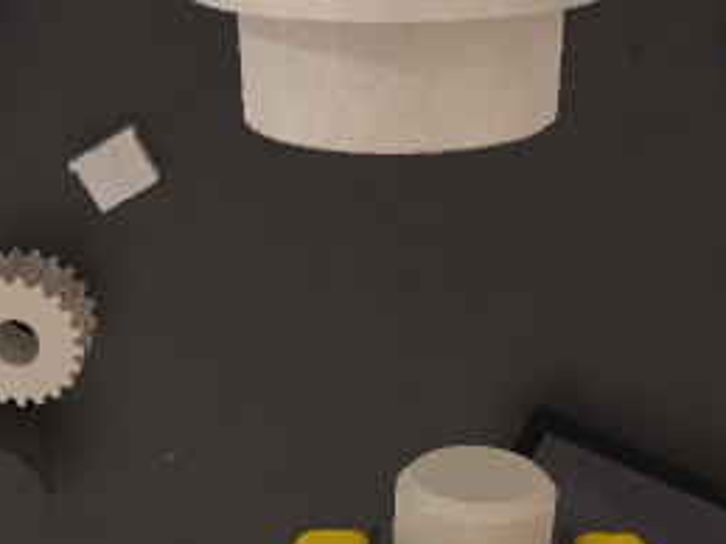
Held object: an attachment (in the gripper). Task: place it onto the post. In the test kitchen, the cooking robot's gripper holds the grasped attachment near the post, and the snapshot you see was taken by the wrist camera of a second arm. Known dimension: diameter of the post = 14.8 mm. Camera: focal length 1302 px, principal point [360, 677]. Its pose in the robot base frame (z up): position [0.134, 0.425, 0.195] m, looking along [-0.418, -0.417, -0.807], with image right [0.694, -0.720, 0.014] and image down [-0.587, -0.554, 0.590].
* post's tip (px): [477, 473]
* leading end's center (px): [399, 115]
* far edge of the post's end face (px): [477, 445]
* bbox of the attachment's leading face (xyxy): [244, 82, 556, 154]
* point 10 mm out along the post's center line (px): [486, 369]
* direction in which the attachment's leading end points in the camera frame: [0.01, 0.81, 0.58]
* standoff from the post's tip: 30 mm
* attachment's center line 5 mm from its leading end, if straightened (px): [402, 45]
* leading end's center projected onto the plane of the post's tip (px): [385, 463]
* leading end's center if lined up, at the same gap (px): [507, 122]
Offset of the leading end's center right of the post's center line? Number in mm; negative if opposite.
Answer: -8
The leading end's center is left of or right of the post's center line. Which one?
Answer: left
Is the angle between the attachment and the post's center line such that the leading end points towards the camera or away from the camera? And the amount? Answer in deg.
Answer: away, 1°
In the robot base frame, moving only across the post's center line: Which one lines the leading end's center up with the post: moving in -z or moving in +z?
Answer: +z
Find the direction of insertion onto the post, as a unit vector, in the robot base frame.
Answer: [-0.74, -0.67, 0.02]
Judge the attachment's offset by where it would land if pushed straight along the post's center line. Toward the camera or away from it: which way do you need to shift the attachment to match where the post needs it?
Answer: Toward
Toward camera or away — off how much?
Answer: 1 mm away from the camera.
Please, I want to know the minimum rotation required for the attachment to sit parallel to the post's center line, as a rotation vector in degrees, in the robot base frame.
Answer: [-1, 1, -2]
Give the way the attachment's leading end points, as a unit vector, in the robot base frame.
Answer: [-0.71, -0.70, 0.01]
